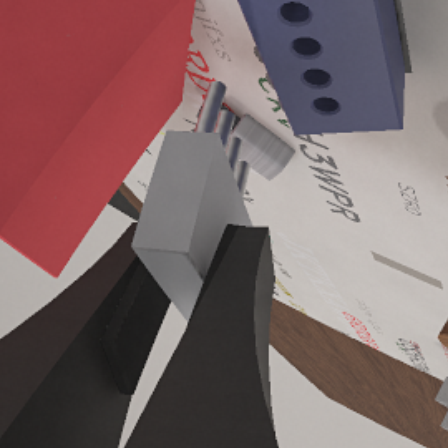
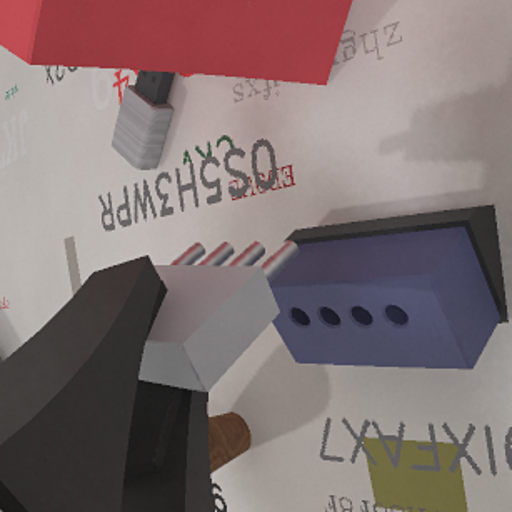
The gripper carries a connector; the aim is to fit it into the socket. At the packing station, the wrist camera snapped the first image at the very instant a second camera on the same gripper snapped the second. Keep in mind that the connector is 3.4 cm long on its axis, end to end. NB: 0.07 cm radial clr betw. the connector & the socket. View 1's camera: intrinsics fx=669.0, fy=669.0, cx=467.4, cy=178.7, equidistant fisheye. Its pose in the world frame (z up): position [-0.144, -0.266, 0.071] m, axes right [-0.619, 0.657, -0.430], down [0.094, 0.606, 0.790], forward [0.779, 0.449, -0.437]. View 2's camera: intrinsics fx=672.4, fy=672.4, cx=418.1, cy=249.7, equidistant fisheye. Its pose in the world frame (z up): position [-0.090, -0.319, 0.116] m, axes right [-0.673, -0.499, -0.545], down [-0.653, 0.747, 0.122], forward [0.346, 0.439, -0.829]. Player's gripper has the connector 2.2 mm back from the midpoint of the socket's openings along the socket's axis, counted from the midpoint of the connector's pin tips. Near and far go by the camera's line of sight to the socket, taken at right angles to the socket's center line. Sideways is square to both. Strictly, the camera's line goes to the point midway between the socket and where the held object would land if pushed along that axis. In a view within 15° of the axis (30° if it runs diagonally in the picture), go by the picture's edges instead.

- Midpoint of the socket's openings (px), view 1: [311, 64]
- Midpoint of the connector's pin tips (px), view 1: [231, 128]
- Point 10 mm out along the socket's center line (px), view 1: [304, 113]
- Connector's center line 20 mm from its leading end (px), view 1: [207, 222]
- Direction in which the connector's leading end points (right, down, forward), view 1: [0.02, -0.84, 0.55]
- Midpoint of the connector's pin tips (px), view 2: [242, 248]
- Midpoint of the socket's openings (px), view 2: [344, 317]
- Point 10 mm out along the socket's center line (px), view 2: [317, 352]
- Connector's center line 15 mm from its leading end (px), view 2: [194, 292]
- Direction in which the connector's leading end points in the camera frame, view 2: [0.39, -0.52, 0.76]
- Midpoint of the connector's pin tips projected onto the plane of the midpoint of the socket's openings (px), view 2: [249, 242]
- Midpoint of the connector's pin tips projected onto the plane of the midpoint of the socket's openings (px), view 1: [233, 119]
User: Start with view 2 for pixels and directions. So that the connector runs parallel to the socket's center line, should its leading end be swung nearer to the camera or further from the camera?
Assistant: Nearer
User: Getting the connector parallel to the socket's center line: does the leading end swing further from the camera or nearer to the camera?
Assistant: Nearer
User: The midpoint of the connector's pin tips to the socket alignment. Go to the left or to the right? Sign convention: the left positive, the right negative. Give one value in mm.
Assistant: -23
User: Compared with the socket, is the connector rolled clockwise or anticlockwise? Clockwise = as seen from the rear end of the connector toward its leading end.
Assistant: Clockwise
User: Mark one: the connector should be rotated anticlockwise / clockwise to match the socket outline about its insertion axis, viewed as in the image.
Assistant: anticlockwise
